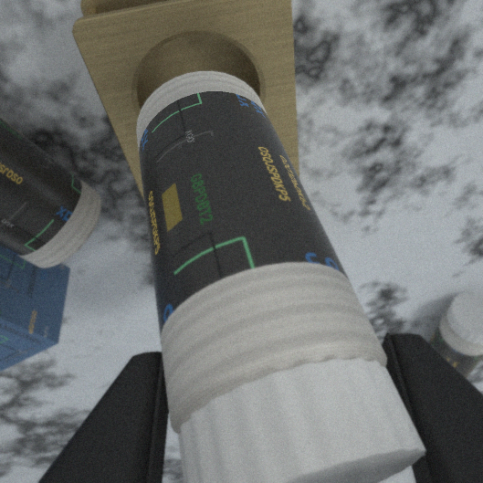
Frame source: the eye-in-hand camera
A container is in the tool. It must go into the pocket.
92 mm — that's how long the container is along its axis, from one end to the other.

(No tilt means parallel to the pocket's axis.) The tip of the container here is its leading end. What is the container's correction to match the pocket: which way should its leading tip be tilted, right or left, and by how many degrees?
Right, 4 degrees
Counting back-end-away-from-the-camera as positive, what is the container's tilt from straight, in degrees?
2 degrees
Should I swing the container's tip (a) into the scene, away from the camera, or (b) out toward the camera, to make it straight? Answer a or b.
a
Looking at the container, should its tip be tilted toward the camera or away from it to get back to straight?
away
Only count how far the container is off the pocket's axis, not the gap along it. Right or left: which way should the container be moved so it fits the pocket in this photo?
right
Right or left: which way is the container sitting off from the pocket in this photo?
left
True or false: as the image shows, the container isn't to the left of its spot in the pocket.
False
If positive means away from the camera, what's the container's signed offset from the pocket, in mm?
-1.5 mm
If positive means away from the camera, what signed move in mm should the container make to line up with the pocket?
+1.5 mm
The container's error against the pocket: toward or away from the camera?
Toward
